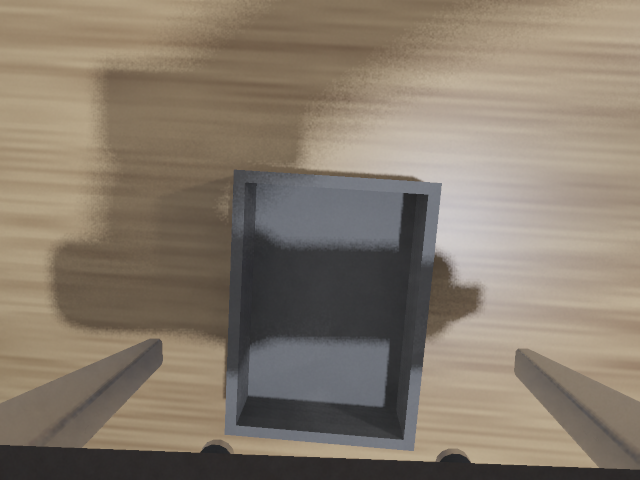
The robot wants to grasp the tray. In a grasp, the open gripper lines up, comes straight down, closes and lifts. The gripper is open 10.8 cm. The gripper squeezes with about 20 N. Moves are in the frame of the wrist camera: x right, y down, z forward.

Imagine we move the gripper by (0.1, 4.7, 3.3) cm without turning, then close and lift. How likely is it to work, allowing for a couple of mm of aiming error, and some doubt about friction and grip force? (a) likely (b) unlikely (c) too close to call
b
